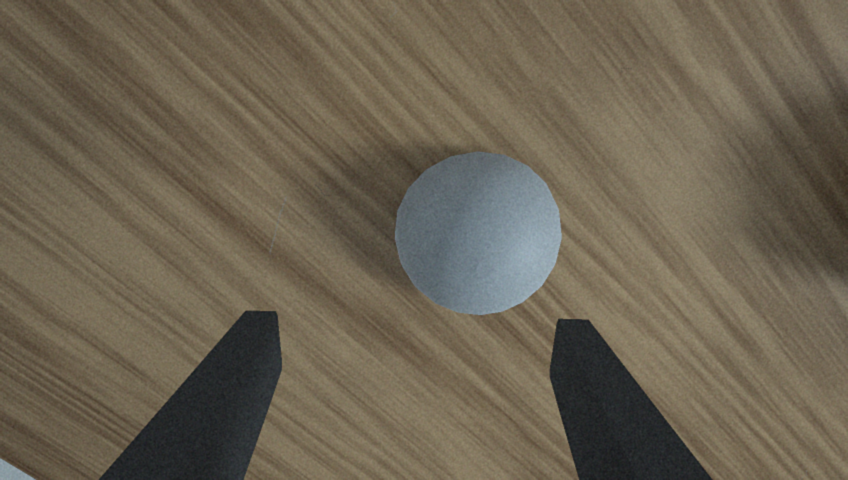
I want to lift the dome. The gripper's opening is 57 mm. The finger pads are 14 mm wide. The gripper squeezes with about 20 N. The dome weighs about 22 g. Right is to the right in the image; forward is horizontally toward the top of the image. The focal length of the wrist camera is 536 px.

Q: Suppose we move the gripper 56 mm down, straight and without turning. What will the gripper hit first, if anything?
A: The dome

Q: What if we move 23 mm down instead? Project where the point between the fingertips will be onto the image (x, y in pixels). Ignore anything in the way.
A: (418, 289)

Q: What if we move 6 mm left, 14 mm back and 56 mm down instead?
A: (400, 276)

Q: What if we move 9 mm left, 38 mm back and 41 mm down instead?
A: (388, 370)

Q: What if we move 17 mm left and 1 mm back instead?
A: (334, 347)

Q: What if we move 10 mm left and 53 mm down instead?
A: (384, 240)

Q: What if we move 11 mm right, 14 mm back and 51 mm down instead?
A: (455, 286)
